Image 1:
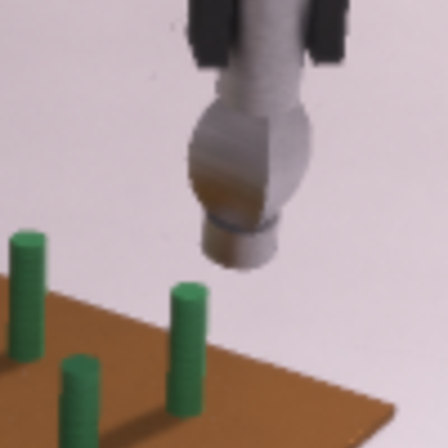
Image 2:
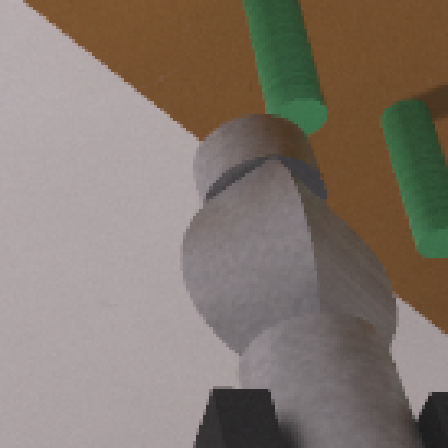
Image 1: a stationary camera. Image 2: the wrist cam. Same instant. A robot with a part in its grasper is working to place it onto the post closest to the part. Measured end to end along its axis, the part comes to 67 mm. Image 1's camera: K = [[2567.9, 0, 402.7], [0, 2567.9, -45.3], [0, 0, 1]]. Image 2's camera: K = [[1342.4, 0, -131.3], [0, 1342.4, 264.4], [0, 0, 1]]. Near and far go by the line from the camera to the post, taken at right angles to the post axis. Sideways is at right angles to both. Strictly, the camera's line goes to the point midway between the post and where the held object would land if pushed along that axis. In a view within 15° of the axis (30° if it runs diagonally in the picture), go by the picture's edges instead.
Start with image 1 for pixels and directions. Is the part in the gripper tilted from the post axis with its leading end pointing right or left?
left
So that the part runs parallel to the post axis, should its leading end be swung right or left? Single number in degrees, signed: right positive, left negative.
3
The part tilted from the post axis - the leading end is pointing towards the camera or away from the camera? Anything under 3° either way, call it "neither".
away
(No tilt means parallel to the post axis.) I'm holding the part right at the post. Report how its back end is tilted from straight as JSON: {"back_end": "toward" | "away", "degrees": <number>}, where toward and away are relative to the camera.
{"back_end": "toward", "degrees": 11}
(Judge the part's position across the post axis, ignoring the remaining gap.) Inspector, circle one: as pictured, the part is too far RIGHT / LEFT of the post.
Right
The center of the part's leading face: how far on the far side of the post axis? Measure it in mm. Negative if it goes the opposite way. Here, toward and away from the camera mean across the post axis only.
-1.0
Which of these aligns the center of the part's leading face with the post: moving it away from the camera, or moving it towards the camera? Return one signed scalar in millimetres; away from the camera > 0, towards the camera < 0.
1.0
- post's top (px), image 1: (190, 290)
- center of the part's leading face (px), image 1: (238, 248)
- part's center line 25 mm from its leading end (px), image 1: (251, 142)
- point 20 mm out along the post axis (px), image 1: (194, 197)
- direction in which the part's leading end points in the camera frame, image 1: [-0.13, 0.86, 0.49]
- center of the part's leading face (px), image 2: (251, 160)
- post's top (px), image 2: (298, 118)
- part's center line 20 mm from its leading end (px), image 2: (282, 264)
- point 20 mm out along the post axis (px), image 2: (326, 235)
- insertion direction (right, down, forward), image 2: [0.02, -0.80, 0.60]
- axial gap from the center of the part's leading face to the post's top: 10.2 mm
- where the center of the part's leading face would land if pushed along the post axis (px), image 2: (239, 102)
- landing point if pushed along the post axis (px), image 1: (235, 295)
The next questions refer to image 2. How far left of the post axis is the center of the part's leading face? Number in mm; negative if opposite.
6.9
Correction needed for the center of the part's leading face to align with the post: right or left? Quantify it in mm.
6.9 mm right
